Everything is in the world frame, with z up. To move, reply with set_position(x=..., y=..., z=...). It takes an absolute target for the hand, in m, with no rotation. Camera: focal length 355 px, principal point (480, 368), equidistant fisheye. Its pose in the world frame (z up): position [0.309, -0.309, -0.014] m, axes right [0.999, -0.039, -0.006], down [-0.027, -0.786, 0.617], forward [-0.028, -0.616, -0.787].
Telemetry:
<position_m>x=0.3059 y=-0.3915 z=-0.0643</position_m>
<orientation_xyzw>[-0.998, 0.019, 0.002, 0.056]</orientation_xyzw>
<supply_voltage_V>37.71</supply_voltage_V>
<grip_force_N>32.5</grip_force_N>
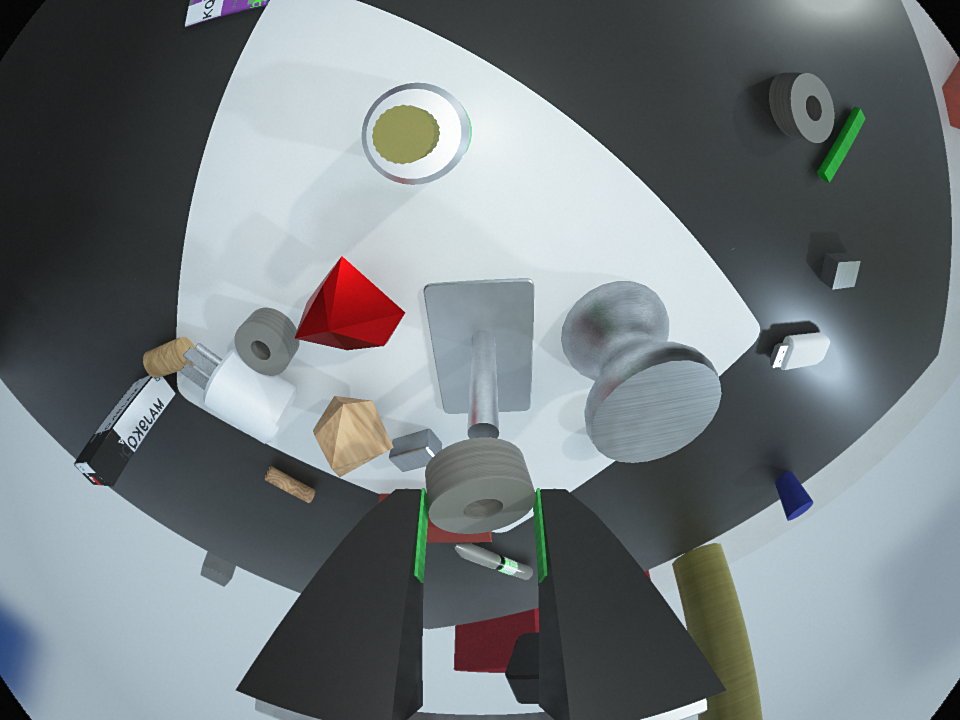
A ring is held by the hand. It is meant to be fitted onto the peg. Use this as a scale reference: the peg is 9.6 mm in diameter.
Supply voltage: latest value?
37.71 V

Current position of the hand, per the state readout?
x=0.3059 y=-0.3915 z=-0.0643

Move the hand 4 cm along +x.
set_position(x=0.3459, y=-0.3915, z=-0.0643)

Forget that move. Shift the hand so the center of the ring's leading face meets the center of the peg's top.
set_position(x=0.3083, y=-0.3886, z=-0.0757)
